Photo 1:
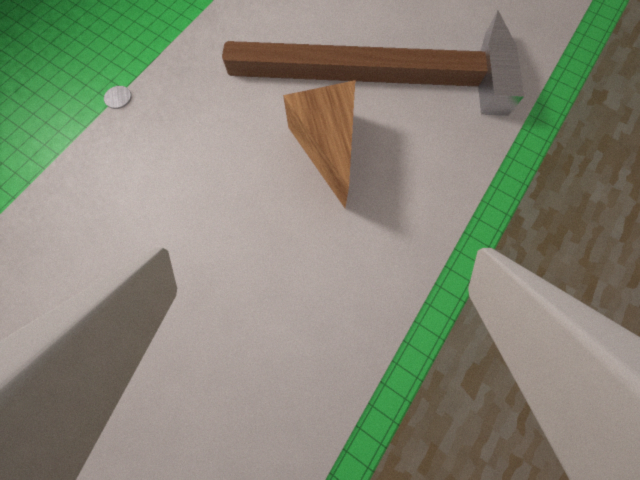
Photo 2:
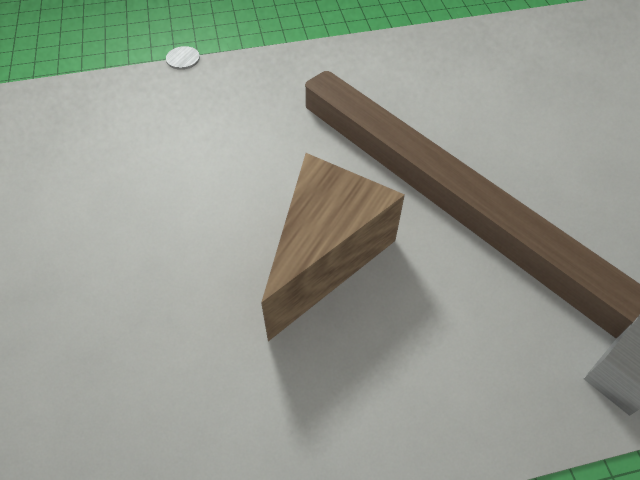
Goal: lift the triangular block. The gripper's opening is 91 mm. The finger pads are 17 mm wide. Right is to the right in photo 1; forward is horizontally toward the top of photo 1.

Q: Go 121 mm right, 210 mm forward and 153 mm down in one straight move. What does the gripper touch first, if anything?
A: The hammer
